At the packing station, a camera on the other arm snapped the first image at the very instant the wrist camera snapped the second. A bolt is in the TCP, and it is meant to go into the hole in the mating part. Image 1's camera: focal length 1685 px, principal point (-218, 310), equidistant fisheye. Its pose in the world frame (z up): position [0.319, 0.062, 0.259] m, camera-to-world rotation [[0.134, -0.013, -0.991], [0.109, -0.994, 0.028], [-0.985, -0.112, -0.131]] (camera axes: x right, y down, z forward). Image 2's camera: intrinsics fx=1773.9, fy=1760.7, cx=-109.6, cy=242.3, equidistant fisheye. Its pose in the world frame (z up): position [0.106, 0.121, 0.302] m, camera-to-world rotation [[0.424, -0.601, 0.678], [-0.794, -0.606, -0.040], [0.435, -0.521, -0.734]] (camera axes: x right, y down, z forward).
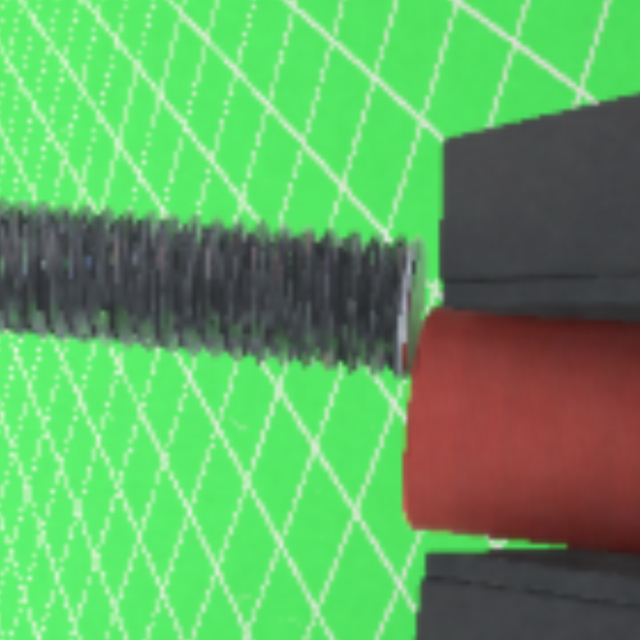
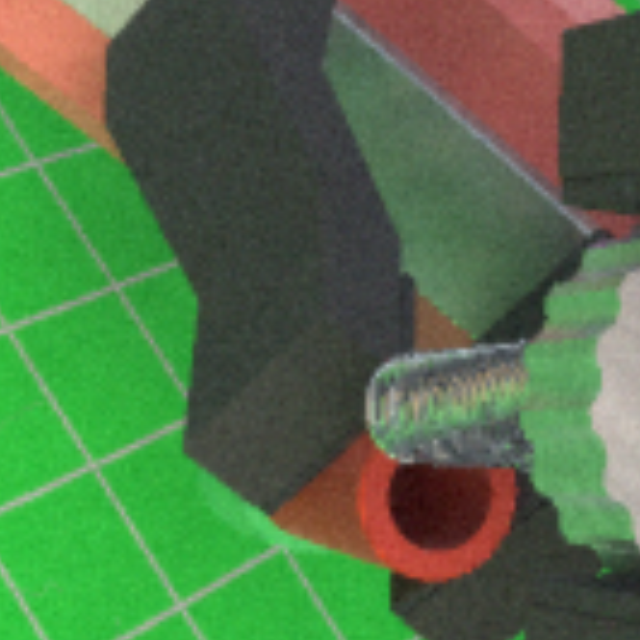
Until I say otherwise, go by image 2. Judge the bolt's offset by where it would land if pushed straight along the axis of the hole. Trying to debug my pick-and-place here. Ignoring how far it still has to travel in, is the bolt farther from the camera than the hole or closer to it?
Closer
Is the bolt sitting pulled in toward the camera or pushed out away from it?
Pulled in toward the camera, 4.3 mm.
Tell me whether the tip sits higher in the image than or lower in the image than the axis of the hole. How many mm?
Higher, 7.3 mm
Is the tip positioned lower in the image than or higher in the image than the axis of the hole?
Higher
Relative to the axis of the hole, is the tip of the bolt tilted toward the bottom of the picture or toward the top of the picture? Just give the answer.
Down
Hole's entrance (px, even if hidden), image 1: (421, 417)
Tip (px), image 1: (417, 308)
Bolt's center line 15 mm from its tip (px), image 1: (203, 286)
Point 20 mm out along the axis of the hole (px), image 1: (150, 389)
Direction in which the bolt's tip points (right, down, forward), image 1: [0.88, 0.10, -0.46]
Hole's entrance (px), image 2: (440, 495)
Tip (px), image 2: (412, 407)
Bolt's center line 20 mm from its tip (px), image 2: (509, 406)
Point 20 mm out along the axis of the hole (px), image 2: (537, 516)
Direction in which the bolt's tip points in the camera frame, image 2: [-0.10, 0.09, 0.99]
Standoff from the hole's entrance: 0.3 mm
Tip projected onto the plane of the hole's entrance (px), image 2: (411, 407)
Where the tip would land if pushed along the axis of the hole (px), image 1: (422, 308)
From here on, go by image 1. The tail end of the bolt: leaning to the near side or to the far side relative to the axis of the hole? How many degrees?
Near side, 2.2 degrees
